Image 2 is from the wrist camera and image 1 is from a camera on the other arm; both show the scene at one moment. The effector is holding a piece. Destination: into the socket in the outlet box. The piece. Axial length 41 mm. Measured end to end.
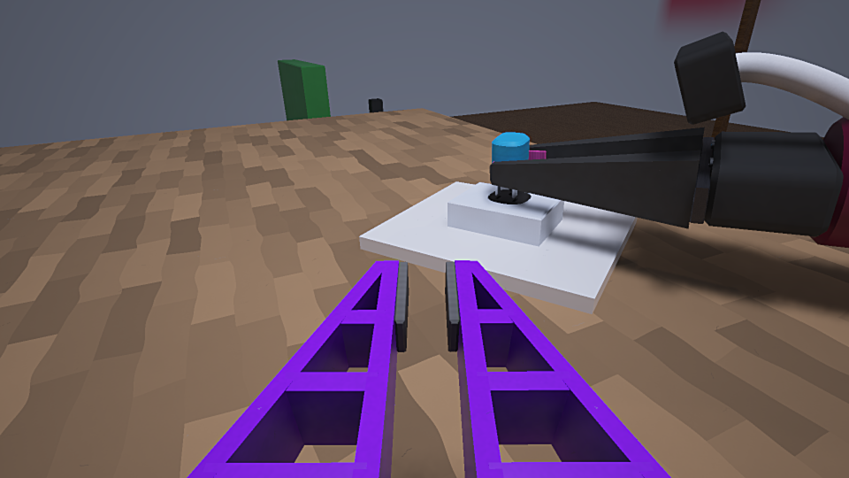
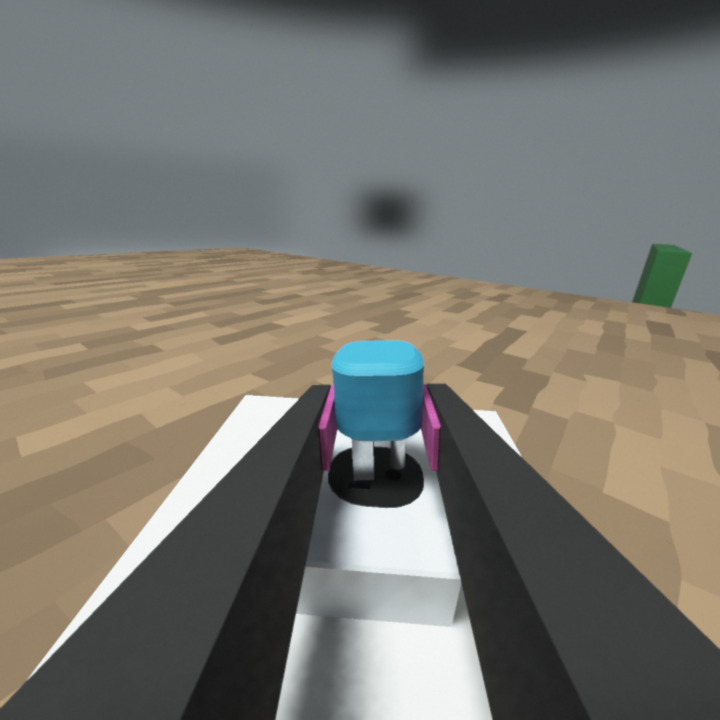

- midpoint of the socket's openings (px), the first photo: [509, 196]
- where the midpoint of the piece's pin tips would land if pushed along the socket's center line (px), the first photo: [508, 195]
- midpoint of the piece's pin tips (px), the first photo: [508, 192]
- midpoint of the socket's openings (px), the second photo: [376, 473]
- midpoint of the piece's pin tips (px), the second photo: [380, 465]
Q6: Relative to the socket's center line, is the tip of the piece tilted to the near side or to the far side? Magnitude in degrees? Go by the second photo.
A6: 1 degree to the far side
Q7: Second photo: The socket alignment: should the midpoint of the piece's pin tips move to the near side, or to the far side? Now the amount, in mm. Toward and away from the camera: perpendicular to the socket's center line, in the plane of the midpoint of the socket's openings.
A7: 1.1 mm to the near side
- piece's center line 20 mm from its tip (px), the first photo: [509, 166]
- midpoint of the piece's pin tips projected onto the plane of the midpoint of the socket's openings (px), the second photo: [379, 471]
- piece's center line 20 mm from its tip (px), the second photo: [378, 414]
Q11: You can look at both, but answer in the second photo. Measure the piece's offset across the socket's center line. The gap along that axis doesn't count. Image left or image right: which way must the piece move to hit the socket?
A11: Image left
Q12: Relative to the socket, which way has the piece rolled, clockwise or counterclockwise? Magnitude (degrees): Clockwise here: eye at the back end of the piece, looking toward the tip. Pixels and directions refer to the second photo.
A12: 1 degree counterclockwise
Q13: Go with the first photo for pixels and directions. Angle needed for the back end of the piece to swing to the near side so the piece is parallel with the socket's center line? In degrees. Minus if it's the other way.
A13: -5
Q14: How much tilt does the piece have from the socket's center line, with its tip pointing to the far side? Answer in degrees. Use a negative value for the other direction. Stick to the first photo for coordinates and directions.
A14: +5
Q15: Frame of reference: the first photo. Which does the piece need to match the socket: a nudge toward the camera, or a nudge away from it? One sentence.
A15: It needs a nudge toward the camera.
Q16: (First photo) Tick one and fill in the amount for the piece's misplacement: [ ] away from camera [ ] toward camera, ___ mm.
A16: Away from camera, 1.5 mm
